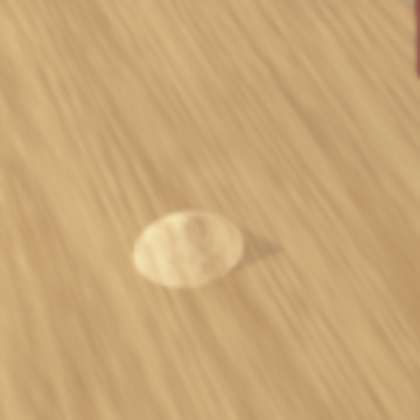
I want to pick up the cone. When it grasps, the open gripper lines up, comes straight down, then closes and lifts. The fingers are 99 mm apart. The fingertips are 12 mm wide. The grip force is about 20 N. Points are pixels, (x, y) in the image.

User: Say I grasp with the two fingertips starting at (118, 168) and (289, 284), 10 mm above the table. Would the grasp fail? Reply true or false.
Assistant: true
